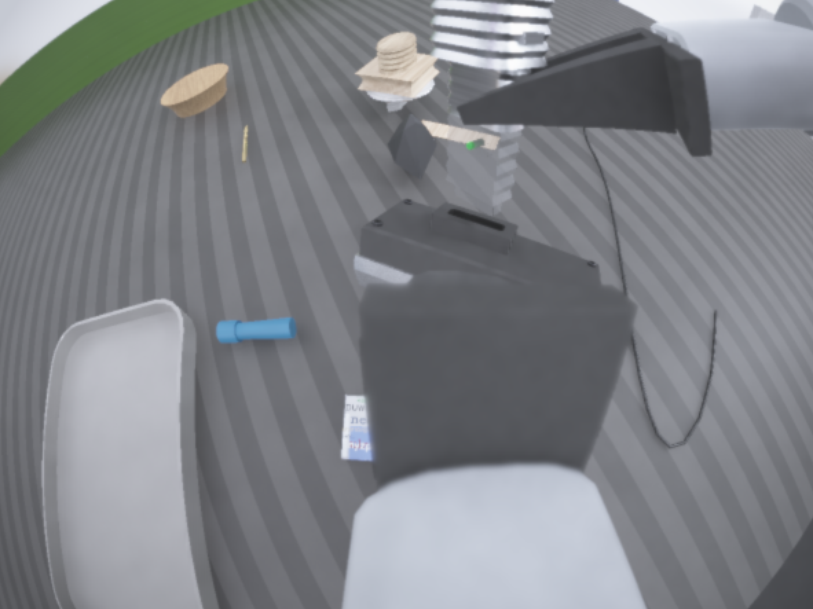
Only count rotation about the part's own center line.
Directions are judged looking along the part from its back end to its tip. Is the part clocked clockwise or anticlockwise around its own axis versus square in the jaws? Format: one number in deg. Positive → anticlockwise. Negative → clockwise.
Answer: -27.0
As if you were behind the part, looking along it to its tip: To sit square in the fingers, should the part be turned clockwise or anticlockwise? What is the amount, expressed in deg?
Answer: 27.0 deg anticlockwise
